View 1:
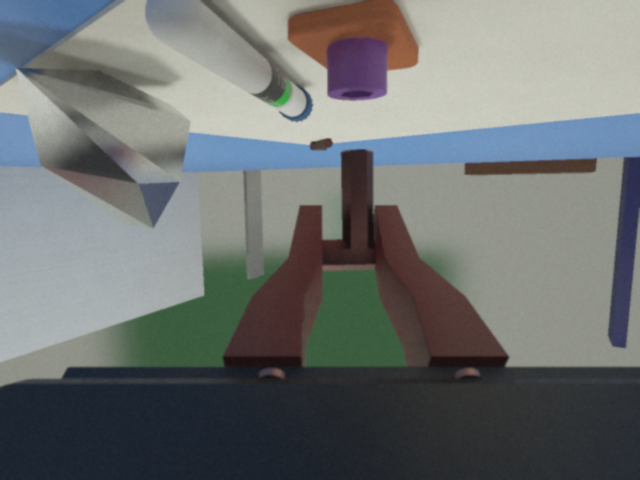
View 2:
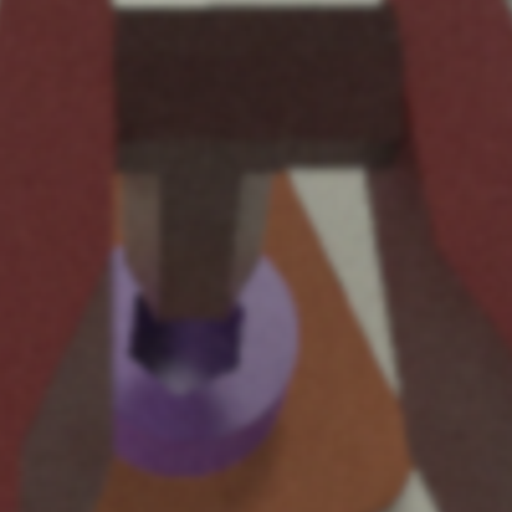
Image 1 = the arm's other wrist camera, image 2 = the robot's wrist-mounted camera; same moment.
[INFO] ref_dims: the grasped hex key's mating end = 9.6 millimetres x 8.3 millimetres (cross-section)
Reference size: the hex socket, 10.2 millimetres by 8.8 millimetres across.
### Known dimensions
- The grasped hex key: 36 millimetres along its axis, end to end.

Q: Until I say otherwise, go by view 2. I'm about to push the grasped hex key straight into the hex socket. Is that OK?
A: Not yet. Turn the grasped hex key 22° counterclockwise, as seen from its tail end. Then guide it straight in.
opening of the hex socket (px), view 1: [356, 94]
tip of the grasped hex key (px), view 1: [357, 150]
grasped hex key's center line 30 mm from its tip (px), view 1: [358, 250]
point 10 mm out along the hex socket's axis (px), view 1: [356, 130]
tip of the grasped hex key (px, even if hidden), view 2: [191, 265]
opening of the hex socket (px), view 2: [186, 331]
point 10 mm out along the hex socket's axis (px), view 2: [189, 292]
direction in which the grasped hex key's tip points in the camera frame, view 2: [0.02, 0.37, 0.93]
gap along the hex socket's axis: 15.7 mm
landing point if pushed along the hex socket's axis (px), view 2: [185, 329]
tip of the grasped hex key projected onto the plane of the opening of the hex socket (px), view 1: [357, 94]
